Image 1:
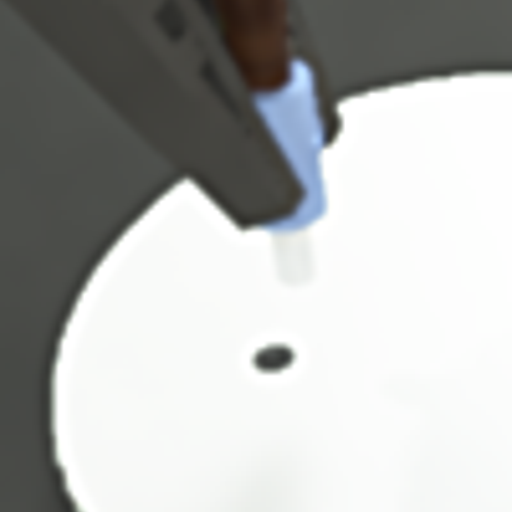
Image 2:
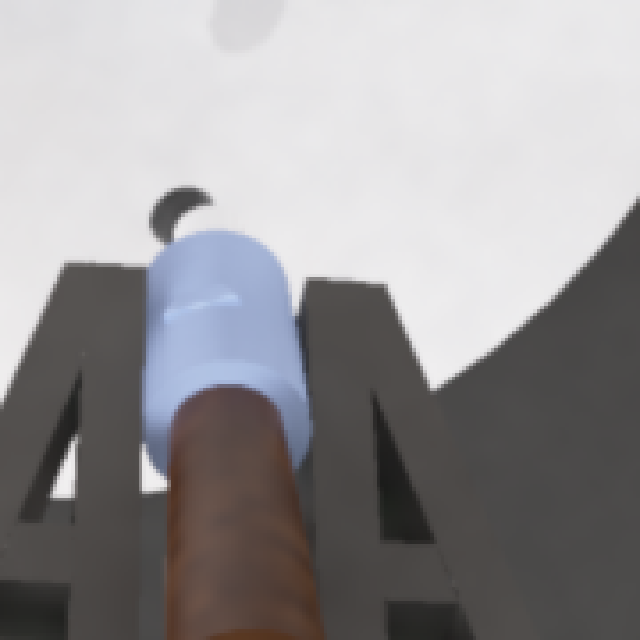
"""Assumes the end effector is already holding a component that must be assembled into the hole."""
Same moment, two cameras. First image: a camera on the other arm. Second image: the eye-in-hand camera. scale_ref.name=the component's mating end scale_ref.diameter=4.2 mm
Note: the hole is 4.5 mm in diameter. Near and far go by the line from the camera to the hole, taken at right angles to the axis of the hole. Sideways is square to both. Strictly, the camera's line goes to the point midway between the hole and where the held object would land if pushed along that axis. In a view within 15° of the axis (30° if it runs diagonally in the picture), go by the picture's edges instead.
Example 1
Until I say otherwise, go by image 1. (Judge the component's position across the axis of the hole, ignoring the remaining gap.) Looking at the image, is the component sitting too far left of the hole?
No
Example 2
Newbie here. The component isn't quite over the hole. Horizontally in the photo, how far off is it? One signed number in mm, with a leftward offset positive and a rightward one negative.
-4.1 mm
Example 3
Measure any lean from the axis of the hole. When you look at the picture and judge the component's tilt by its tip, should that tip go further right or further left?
The tip should go further right.
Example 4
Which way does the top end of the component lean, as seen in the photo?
Right
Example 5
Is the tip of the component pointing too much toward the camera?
Yes
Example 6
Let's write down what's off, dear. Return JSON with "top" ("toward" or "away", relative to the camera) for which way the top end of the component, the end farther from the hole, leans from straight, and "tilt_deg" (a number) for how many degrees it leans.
{"top": "away", "tilt_deg": 10}
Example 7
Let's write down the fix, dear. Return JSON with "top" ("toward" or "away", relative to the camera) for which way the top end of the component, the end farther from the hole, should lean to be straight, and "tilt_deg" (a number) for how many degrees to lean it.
{"top": "toward", "tilt_deg": 10}
